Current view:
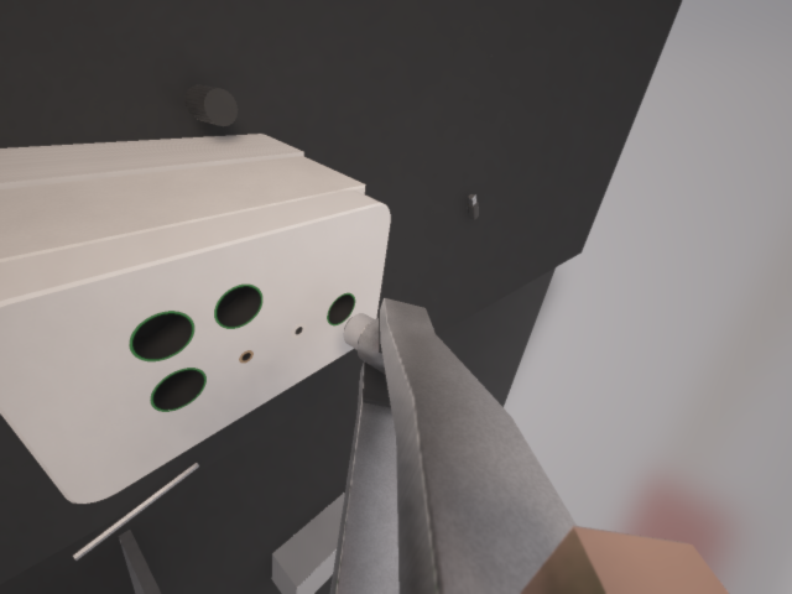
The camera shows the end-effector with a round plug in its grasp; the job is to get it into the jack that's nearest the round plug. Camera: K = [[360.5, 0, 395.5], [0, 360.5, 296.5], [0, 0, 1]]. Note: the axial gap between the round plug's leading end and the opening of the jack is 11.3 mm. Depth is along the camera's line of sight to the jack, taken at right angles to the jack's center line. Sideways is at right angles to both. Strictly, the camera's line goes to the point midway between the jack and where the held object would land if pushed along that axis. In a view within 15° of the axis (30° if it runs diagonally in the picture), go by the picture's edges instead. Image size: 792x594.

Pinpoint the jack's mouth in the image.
(341, 309)

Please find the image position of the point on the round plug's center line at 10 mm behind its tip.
(367, 335)

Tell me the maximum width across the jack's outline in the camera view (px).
35 px

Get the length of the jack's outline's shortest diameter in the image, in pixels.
20 px

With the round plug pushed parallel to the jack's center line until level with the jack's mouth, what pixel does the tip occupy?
(337, 315)

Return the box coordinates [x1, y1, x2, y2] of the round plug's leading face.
[343, 315, 360, 337]

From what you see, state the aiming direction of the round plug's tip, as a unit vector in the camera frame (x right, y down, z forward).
[-0.78, -0.36, 0.52]

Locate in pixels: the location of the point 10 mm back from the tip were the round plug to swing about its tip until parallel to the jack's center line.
(366, 337)

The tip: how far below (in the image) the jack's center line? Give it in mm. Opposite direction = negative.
3.7

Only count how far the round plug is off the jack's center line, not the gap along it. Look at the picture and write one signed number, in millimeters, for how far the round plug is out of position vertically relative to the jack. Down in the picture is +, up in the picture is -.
+3.7 mm

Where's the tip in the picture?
(352, 326)
